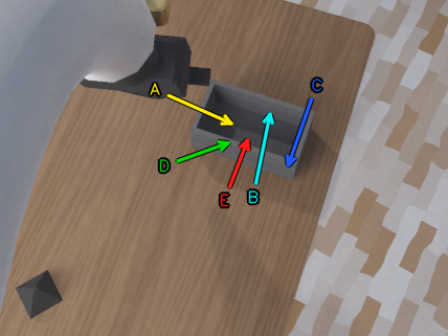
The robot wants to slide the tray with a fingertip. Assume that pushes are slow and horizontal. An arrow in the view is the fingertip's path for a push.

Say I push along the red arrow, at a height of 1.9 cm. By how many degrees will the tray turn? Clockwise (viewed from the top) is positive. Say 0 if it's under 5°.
0
